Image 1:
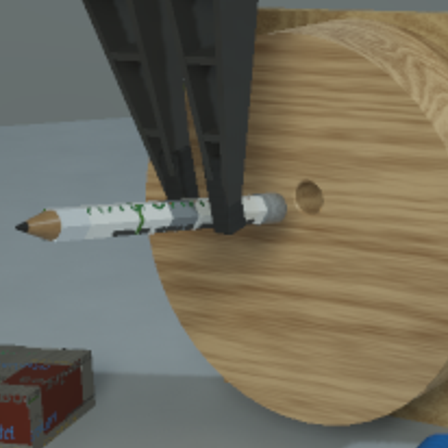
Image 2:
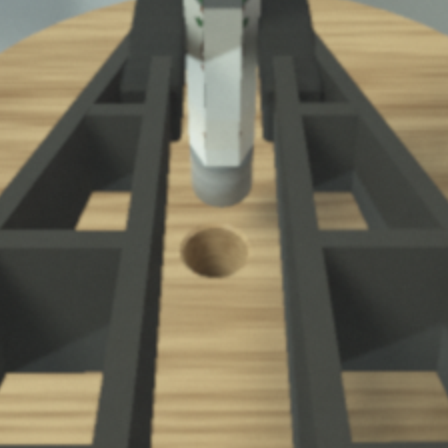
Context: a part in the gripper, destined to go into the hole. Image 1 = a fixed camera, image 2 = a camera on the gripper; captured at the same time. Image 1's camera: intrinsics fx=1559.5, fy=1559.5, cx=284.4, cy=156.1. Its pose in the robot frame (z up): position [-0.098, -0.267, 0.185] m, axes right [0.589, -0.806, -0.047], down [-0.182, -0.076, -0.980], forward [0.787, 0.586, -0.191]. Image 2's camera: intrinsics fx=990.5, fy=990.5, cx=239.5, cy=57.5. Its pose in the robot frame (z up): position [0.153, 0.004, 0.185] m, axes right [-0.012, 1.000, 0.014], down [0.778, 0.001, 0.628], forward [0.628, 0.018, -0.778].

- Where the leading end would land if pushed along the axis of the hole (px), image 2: (221, 250)
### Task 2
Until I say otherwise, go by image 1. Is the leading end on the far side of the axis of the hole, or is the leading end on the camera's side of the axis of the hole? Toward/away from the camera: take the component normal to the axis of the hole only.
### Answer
Far side
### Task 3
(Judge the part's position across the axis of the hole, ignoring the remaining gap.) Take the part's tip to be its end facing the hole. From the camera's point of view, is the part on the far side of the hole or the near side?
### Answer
The far side
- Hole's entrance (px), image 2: (215, 250)
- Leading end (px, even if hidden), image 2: (221, 185)
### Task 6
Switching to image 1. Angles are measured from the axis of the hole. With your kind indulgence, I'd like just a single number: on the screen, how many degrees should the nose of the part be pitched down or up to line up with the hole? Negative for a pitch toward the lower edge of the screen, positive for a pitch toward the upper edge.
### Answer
+9°
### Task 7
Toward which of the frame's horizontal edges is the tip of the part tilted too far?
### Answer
Toward the bottom edge
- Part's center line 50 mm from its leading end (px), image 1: (166, 216)
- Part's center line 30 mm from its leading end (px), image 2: (222, 50)
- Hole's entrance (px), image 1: (308, 198)
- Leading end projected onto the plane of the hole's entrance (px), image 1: (305, 197)
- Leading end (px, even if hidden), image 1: (276, 207)
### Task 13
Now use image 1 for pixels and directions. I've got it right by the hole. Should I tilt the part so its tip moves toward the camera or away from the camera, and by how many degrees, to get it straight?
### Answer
Tip toward the camera, 3°
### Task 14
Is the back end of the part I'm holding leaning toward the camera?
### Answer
Yes.
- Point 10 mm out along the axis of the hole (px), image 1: (288, 204)
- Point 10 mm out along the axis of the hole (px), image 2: (215, 207)
